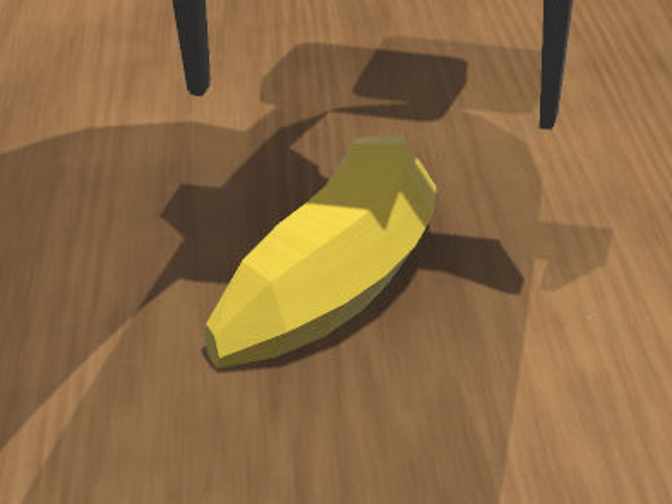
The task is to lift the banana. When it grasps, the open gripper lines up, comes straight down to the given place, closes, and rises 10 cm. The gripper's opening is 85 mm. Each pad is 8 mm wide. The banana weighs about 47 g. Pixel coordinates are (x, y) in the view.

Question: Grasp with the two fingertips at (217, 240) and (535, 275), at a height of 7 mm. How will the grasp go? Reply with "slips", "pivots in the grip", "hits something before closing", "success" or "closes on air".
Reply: success
